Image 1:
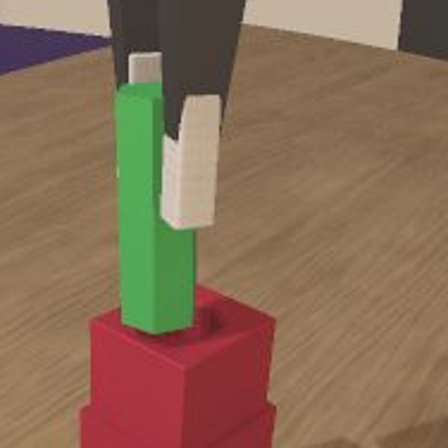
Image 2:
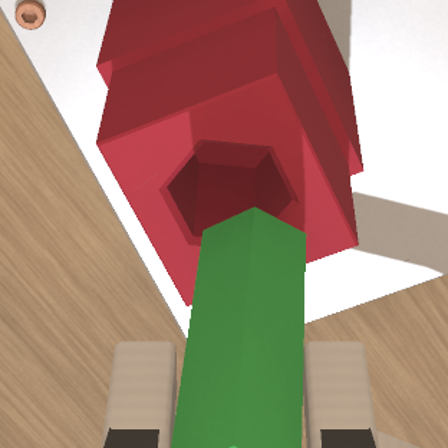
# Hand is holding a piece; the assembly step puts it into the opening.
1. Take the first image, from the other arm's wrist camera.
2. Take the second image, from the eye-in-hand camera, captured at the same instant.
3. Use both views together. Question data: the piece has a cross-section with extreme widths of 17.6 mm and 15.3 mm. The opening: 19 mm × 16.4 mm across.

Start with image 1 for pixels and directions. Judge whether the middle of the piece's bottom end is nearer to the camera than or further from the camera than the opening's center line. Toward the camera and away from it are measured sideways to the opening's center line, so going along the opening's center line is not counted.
nearer
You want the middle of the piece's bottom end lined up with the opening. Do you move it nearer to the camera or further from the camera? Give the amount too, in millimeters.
6.8 mm further
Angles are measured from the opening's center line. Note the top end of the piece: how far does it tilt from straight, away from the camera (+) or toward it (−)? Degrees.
1.9°
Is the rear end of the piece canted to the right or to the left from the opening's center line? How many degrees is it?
2.1 degrees left
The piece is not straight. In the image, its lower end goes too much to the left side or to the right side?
right
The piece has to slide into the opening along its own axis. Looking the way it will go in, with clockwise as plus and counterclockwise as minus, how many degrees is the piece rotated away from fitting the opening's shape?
+23.8°
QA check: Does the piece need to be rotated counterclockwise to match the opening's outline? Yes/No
Yes
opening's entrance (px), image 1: (184, 317)
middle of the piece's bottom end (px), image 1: (159, 315)
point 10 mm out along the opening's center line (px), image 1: (186, 278)
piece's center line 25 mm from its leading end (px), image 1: (158, 208)
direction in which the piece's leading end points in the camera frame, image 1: [0.02, 0.86, 0.52]
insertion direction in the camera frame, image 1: [-0.01, 0.84, 0.55]
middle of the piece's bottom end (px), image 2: (254, 256)
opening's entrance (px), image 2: (229, 196)
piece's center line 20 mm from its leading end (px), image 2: (247, 340)
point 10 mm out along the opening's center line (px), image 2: (228, 232)
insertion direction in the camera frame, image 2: [0.01, -0.44, 0.90]
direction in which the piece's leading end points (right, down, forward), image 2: [0.06, -0.46, 0.89]
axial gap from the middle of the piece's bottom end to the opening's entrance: 4.1 mm
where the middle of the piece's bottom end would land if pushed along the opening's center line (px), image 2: (254, 241)
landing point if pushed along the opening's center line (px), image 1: (158, 331)
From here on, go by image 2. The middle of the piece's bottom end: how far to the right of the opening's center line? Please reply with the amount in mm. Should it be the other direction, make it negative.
3.9
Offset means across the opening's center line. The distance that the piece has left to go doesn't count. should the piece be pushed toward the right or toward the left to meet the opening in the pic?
toward the left
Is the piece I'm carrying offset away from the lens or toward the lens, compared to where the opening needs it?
It's offset away from the lens.
